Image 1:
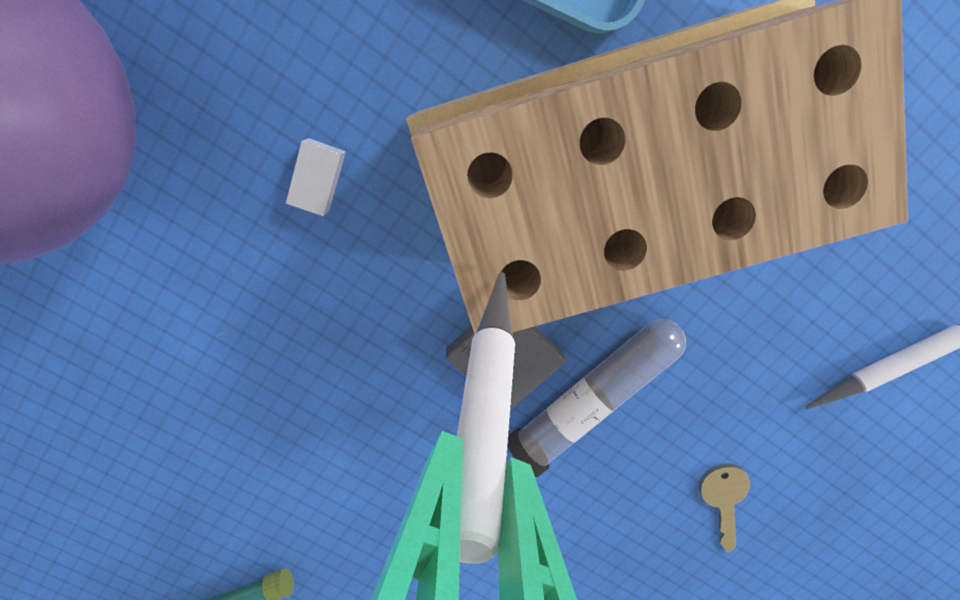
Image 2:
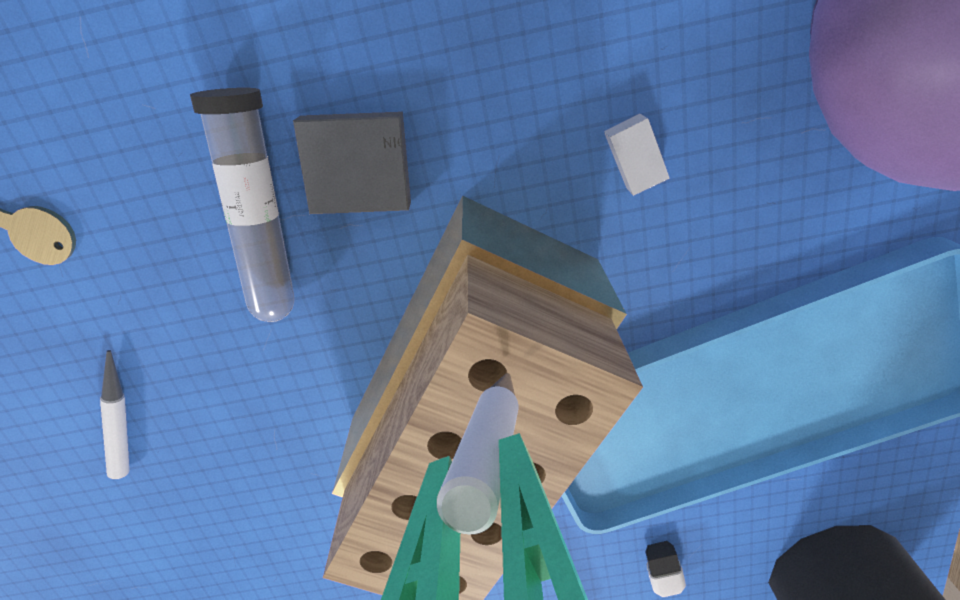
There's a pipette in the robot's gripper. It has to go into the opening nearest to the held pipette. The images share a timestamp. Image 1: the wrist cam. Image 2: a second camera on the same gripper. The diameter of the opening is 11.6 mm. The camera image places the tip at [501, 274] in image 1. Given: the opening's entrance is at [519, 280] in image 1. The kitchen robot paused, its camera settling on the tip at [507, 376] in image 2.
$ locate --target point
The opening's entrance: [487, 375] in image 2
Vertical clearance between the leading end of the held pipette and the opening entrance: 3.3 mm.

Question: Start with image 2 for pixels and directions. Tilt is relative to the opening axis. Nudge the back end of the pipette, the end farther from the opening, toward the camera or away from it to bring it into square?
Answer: Away from it
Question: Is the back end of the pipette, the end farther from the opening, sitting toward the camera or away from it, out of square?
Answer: Toward the camera
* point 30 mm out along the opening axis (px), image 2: [492, 445]
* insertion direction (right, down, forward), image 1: [-0.03, -0.35, 0.94]
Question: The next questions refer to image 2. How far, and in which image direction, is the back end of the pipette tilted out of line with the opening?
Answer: 7.3° to the left
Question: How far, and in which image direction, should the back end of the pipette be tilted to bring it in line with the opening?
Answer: 7.3° to the right
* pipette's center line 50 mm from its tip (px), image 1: [483, 426]
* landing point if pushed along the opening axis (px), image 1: [500, 271]
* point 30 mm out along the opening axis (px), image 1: [532, 322]
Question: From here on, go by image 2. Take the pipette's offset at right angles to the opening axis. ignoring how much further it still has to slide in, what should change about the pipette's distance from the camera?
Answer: make it farther
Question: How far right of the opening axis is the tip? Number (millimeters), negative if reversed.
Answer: +5.7
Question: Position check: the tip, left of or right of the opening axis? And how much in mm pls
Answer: right, 5.7 mm
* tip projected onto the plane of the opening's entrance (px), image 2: [506, 369]
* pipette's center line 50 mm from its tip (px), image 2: [486, 444]
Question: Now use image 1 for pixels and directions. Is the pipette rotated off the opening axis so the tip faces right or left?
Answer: right
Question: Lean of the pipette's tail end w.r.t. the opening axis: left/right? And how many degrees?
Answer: left, 11.9 degrees
